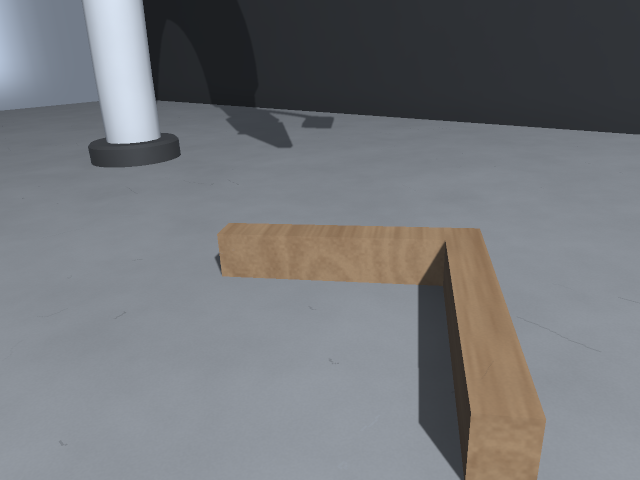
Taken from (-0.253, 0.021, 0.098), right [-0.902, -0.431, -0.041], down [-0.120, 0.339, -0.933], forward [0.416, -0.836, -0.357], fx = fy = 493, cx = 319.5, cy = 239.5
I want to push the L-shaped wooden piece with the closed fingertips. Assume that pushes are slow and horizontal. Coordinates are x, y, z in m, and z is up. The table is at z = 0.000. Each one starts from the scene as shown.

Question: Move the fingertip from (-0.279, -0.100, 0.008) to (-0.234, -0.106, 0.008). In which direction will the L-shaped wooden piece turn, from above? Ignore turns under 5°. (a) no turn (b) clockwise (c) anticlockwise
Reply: b

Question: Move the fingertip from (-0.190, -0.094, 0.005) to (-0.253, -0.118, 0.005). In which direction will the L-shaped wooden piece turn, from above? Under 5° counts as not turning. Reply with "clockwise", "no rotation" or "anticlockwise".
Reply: anticlockwise

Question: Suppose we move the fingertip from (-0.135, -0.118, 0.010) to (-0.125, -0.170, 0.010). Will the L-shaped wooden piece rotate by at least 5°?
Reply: Yes

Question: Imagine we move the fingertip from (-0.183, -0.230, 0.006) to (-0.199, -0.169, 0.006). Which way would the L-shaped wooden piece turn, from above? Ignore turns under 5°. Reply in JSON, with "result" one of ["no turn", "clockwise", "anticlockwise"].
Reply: {"result": "no turn"}

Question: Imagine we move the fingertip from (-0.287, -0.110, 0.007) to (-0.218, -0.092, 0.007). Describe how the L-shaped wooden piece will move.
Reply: It slides, and turns clockwise by about 25° (seen from above).
